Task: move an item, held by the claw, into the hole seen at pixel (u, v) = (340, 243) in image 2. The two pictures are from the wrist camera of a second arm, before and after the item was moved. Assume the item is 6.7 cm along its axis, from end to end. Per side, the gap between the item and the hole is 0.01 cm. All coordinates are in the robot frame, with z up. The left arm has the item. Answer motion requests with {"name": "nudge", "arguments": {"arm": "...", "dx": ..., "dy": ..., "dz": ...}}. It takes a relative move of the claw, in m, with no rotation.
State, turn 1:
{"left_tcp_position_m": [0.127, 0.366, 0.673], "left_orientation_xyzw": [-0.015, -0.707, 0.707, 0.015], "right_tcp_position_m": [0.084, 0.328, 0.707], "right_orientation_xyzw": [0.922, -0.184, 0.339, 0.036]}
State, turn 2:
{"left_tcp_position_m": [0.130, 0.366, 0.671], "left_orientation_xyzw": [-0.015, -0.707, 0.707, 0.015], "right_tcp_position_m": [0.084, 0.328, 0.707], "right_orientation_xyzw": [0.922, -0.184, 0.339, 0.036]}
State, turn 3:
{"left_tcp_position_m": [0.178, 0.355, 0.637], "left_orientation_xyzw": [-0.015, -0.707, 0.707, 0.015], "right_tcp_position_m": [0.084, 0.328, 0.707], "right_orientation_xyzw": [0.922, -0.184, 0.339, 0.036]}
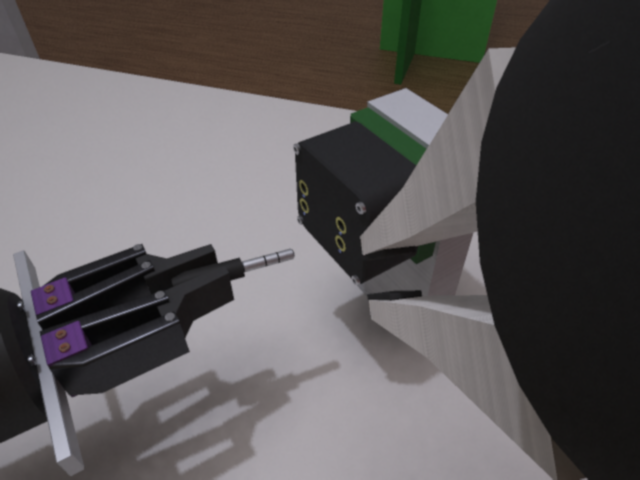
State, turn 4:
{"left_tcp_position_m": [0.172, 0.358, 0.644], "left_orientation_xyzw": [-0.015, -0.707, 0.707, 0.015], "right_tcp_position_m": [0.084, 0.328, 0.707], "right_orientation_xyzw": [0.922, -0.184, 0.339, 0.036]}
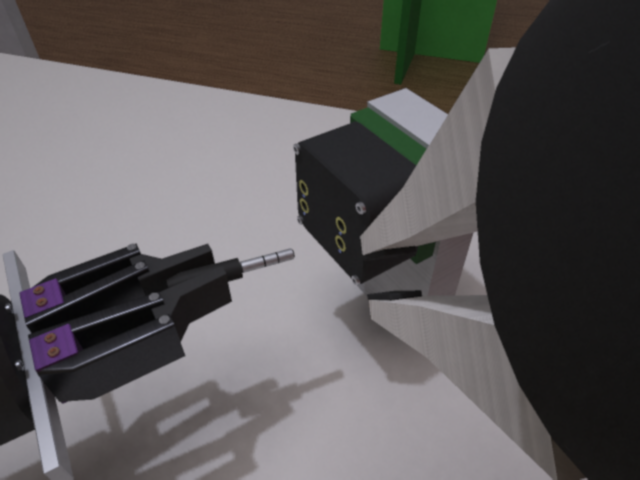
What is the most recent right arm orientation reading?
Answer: [0.922, -0.184, 0.339, 0.036]
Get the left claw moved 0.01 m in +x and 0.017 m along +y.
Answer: {"name": "nudge", "arguments": {"arm": "left", "dx": 0.010, "dy": 0.017, "dz": 0.000}}
